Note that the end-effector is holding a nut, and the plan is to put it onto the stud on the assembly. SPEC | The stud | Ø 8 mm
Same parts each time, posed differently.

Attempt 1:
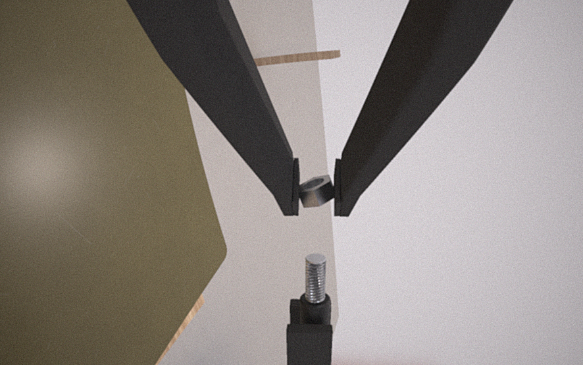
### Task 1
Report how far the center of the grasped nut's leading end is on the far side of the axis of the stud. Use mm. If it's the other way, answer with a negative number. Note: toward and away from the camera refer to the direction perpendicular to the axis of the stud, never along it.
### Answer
11.1

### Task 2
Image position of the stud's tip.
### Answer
(315,257)

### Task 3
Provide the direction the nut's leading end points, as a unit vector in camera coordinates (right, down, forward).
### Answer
[0.36, 0.88, 0.31]

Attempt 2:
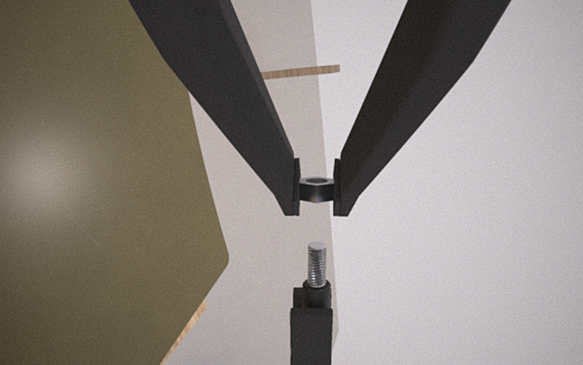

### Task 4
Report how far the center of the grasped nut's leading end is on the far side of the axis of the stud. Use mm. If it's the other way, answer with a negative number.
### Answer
-3.1

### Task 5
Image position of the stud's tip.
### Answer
(317,244)

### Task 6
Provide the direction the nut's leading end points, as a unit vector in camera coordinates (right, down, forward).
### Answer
[-0.01, 0.97, 0.24]

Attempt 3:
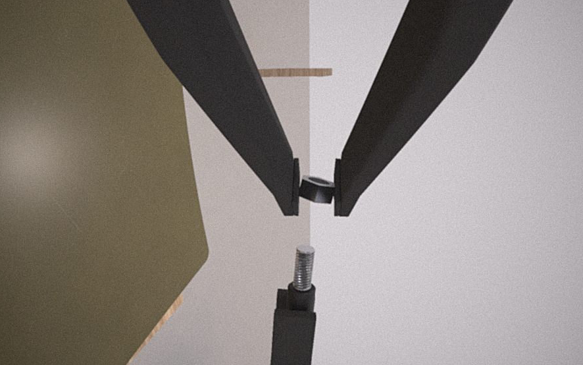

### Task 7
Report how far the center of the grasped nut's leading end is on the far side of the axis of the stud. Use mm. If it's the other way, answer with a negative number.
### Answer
-3.3

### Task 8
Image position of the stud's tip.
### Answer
(305,248)

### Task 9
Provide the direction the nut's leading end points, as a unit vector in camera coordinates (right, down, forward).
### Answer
[-0.25, 0.94, 0.21]

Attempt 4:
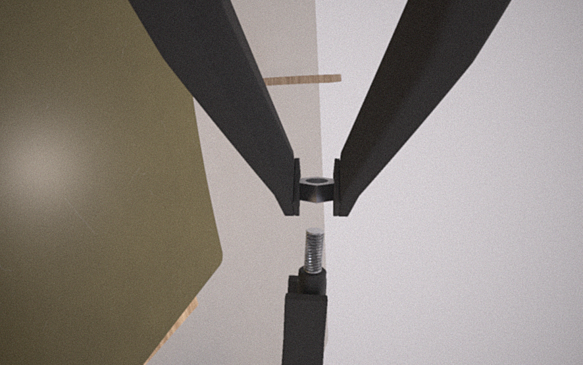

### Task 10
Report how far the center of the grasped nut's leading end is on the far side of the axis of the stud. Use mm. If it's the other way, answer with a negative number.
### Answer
-7.0

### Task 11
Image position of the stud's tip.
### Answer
(315,230)

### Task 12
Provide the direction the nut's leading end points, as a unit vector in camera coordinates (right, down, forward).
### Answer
[-0.01, 0.97, 0.24]

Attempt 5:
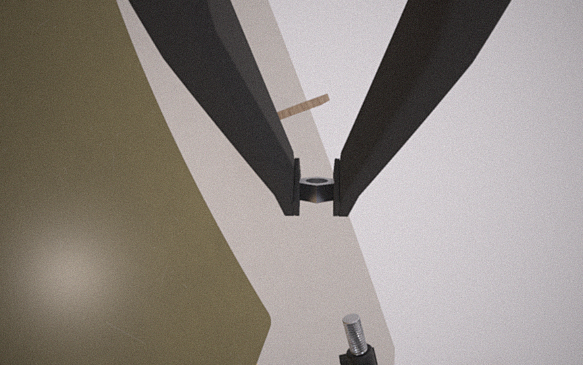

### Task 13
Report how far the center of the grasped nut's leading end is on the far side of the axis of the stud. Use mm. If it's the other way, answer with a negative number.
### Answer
-1.0

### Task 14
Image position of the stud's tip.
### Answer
(350,318)

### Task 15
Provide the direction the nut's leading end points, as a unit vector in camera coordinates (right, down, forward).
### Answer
[-0.01, 0.97, 0.24]

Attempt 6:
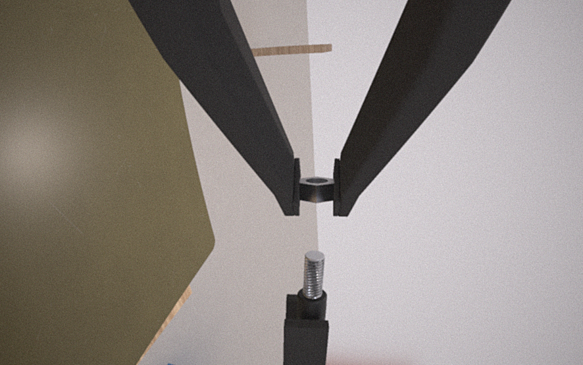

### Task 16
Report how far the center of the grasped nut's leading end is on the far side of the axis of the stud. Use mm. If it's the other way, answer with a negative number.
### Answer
8.2

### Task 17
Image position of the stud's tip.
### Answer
(314,255)

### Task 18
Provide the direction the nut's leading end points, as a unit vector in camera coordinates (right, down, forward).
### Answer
[-0.01, 0.97, 0.24]

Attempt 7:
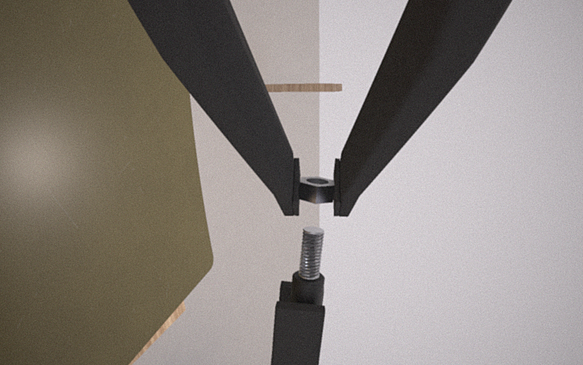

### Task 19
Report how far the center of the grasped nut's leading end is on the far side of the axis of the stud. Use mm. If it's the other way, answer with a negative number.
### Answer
11.2

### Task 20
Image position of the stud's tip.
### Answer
(313,229)

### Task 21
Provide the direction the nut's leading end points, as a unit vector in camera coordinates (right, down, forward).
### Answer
[-0.10, 0.96, 0.26]

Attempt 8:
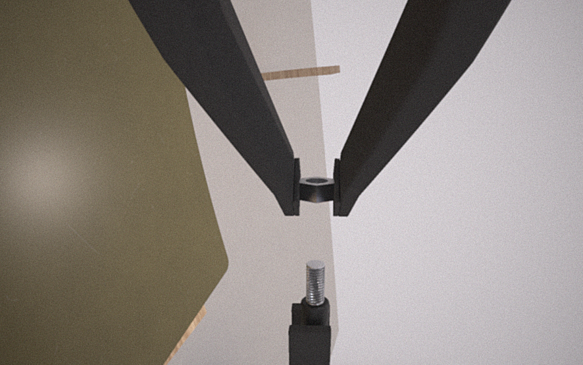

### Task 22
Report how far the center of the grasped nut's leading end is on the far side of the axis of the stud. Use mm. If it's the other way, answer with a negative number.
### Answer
0.0

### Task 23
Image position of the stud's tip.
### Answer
(315,263)

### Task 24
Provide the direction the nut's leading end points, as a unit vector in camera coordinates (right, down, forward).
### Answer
[-0.01, 0.97, 0.24]
